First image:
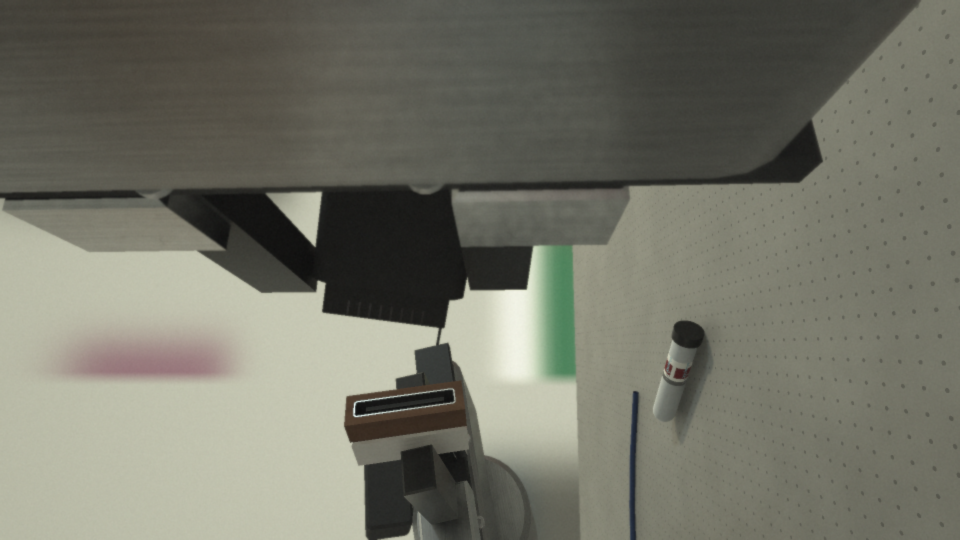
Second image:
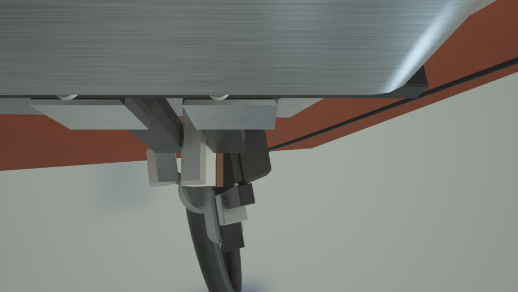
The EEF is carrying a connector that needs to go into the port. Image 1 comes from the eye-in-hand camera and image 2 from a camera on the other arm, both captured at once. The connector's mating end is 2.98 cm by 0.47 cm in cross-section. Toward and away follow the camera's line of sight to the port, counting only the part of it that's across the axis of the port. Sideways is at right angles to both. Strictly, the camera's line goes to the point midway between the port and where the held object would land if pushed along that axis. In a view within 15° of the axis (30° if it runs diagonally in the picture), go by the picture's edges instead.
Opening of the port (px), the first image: (404, 402)
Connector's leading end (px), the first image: (384, 318)
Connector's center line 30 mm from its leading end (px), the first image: (403, 198)
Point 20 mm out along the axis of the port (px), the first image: (395, 359)
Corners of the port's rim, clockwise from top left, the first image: (355, 402), (452, 389), (454, 402), (354, 416)
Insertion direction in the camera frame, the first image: [0.04, 0.77, 0.63]
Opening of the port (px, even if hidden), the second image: (212, 150)
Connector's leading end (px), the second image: (228, 160)
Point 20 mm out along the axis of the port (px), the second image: (224, 156)
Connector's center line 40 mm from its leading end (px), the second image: (262, 151)
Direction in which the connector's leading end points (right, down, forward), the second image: [-0.57, 0.14, -0.81]
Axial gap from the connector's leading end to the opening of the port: 39.9 mm
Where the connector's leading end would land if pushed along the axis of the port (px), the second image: (205, 150)
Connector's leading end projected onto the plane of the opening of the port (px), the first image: (406, 413)
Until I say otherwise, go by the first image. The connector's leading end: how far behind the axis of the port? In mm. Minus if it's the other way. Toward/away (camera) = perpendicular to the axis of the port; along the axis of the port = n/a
-4.0
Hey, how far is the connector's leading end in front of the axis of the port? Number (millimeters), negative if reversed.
4.0
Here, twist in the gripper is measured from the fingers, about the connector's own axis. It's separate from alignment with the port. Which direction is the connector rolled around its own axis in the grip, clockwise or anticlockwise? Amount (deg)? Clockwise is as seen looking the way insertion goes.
Anticlockwise, 10.0°
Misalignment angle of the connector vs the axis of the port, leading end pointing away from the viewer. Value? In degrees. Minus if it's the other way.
-23.5
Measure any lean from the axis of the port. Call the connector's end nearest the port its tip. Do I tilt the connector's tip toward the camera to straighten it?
No.
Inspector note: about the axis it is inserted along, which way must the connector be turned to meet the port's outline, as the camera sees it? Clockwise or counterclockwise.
counterclockwise
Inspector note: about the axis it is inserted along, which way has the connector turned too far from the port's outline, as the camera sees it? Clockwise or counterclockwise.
clockwise
